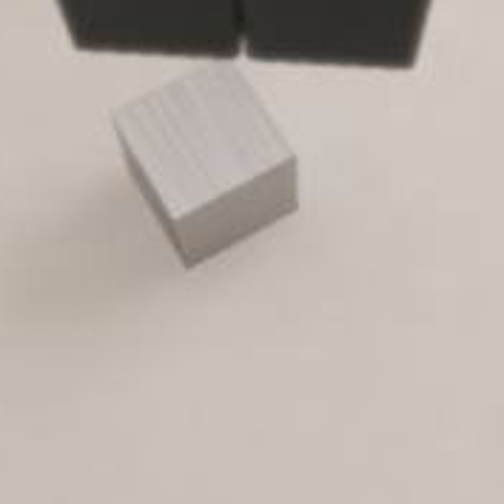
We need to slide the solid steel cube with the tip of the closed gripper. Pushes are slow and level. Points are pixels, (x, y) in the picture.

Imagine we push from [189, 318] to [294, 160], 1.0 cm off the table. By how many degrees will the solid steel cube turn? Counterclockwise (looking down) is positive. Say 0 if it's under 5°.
60
